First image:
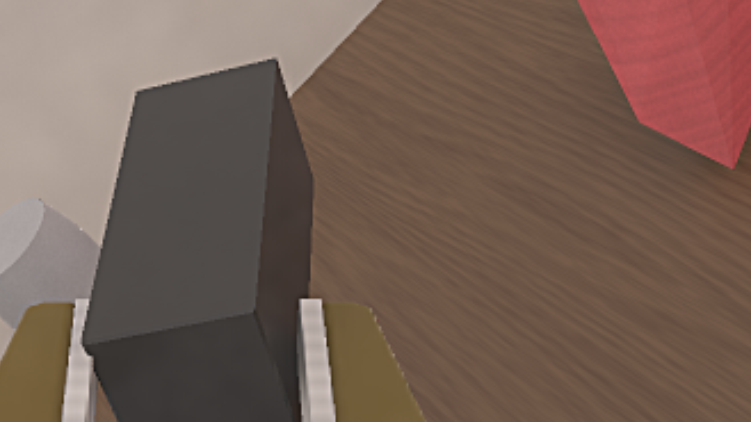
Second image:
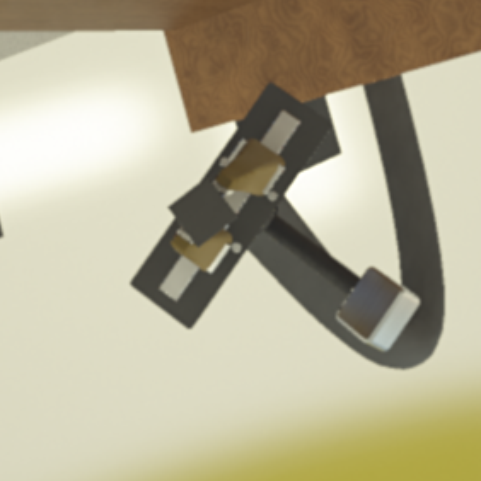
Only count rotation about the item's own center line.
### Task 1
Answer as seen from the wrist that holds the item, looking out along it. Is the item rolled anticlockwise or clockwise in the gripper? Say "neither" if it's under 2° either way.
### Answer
anticlockwise
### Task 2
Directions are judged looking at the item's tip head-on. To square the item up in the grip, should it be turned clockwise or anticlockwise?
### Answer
anticlockwise
